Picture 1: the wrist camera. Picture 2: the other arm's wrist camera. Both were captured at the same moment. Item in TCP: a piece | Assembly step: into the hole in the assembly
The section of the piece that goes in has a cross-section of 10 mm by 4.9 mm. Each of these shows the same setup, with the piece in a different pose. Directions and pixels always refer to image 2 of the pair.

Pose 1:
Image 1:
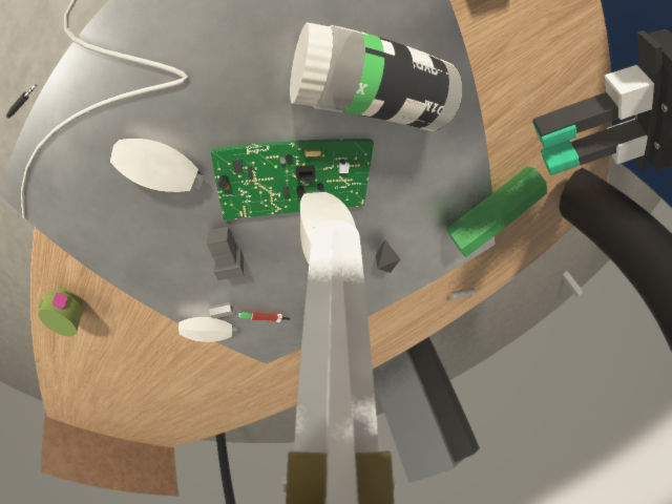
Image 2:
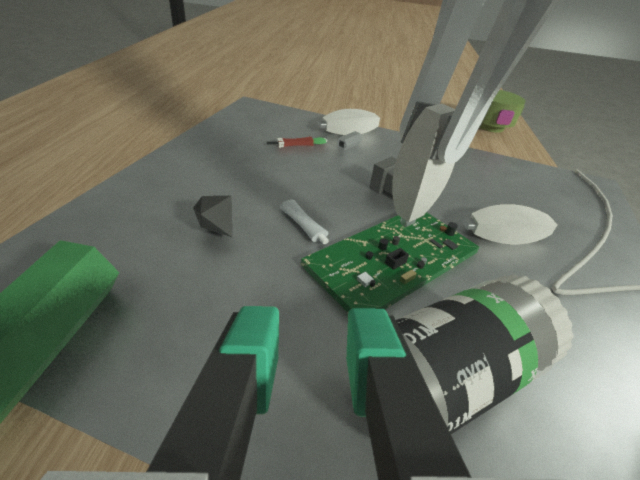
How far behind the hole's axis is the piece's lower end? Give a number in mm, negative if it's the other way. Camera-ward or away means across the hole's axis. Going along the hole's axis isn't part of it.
0
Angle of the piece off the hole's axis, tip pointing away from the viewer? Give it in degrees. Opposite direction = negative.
0.0
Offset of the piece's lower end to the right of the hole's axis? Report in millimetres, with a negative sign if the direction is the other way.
0
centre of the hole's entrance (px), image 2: (398, 254)
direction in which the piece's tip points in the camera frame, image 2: [-0.09, 0.76, 0.64]

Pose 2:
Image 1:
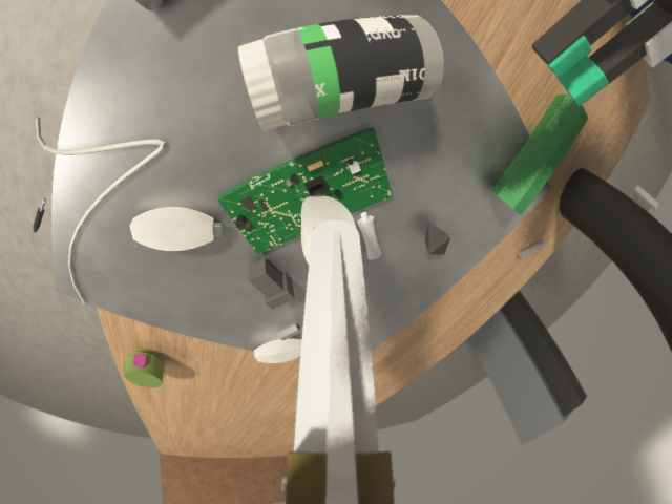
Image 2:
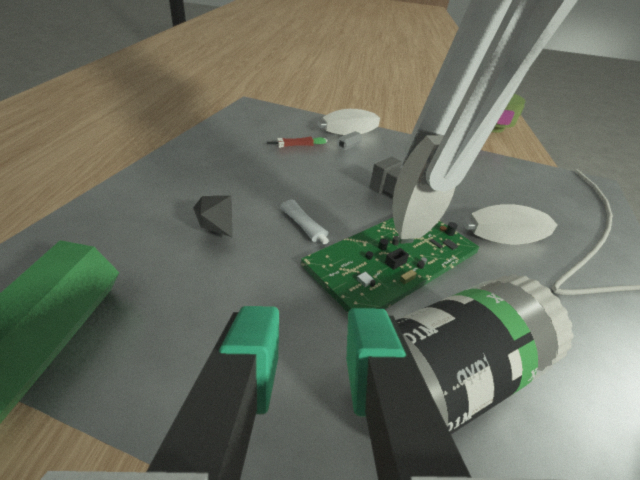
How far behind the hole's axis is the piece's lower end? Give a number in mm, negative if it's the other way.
3
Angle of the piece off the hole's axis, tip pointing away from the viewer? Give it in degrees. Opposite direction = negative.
1.4
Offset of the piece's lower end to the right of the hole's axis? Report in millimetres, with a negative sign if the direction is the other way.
2
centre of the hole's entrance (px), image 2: (398, 254)
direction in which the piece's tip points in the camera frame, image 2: [-0.12, 0.74, 0.66]
